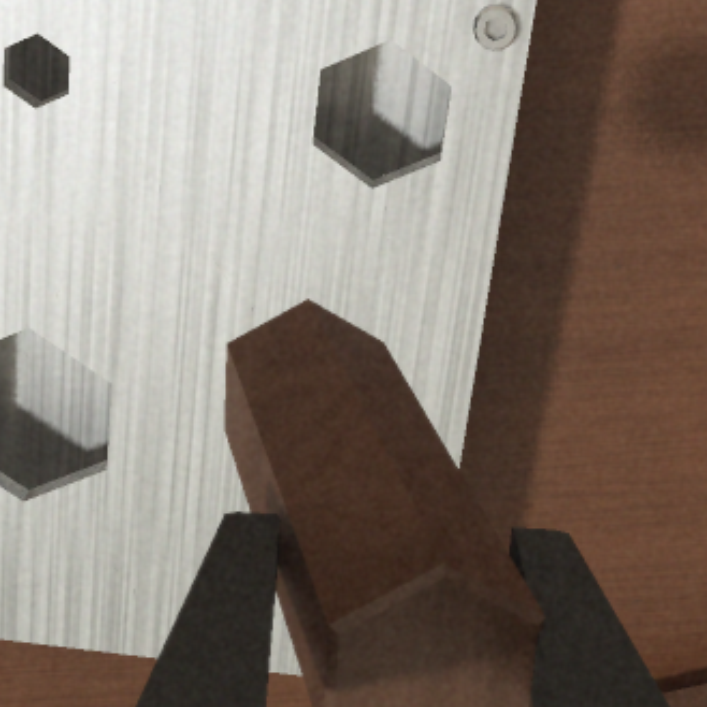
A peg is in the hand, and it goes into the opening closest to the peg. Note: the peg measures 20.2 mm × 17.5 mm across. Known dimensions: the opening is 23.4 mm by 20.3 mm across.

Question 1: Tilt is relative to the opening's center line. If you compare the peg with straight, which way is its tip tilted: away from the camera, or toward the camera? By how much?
Away from the camera, 4 degrees

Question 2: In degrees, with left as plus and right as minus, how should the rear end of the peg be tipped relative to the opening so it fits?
+13°

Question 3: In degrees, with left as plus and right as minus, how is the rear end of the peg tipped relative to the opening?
-13°

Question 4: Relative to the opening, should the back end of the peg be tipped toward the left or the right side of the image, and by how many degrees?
Toward the left side, 13 degrees

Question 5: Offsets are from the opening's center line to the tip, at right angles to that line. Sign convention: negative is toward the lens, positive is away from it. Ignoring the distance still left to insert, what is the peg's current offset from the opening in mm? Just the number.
6.1

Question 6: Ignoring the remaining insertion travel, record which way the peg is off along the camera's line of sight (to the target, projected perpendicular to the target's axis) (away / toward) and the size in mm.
Away, 6.1 mm

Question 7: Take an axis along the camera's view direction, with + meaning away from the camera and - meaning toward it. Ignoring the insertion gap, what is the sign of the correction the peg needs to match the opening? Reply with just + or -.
-

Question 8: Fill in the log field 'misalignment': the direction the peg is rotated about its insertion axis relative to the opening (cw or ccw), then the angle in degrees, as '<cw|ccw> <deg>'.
ccw 3

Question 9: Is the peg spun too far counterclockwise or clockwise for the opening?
Counterclockwise

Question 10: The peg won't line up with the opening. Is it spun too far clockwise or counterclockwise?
It's spun 3° too far counterclockwise.

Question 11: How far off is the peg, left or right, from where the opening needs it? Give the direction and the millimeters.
5.6 mm left

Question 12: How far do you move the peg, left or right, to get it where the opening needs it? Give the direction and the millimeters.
5.6 mm right
